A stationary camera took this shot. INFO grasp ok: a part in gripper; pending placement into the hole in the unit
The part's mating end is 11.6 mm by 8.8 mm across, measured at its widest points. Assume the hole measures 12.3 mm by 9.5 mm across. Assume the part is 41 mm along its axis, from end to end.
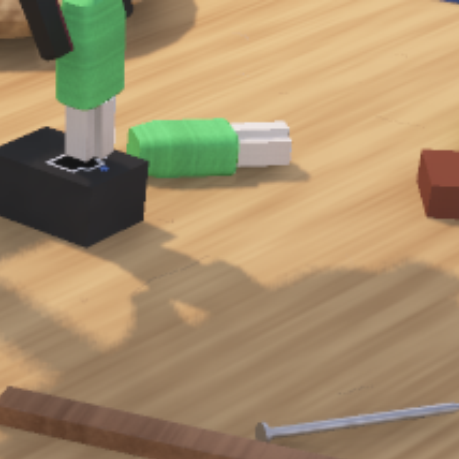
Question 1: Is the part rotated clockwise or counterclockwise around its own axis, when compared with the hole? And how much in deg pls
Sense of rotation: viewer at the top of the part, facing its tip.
0°

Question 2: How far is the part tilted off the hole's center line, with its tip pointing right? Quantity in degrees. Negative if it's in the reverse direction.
4

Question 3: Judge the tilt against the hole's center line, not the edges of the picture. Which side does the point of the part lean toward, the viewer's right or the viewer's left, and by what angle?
The viewer's right, 4°

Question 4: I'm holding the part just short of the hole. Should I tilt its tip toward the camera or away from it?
Toward the camera.

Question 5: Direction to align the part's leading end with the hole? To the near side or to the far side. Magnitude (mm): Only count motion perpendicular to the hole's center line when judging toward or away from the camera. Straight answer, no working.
far side, 1.3 mm

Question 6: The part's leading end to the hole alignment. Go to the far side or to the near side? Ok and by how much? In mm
far side, 1.3 mm
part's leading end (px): (90, 149)
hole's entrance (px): (76, 159)
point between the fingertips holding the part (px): (89, 38)
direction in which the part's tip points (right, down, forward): [0.07, 0.78, 0.62]
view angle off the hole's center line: 68°
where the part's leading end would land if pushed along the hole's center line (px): (88, 162)
